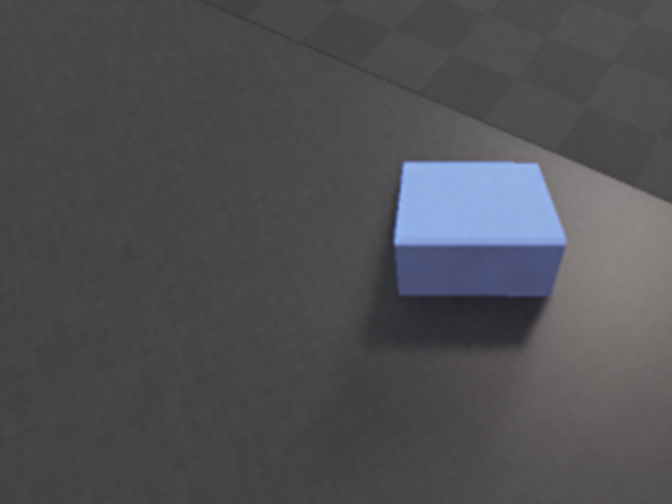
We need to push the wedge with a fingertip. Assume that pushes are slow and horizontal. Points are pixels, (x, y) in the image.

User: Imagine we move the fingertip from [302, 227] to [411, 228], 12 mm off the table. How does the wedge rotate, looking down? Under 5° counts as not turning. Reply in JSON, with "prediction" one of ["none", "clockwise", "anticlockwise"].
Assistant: {"prediction": "none"}
